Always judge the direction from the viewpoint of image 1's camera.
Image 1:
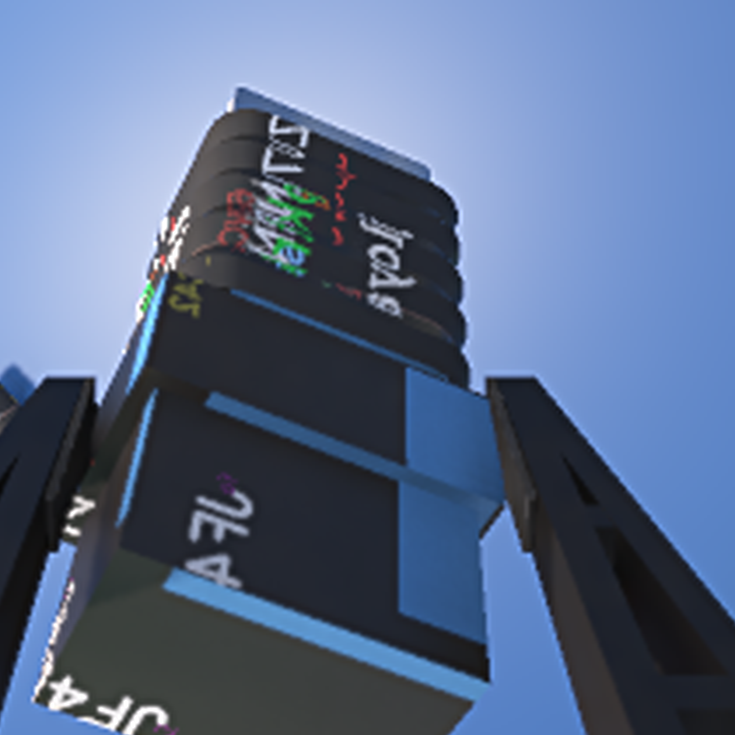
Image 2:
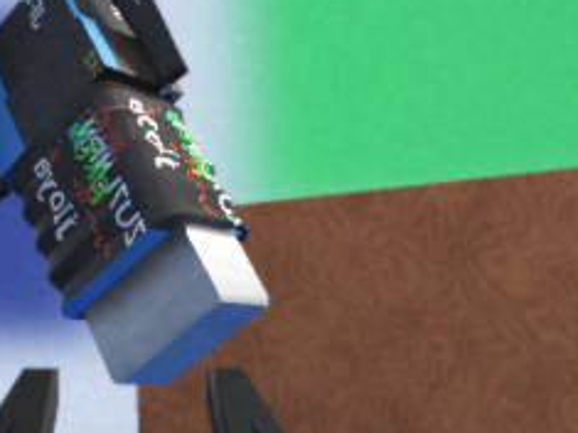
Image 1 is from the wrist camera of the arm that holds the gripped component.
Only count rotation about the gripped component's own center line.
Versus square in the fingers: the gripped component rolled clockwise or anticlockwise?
clockwise
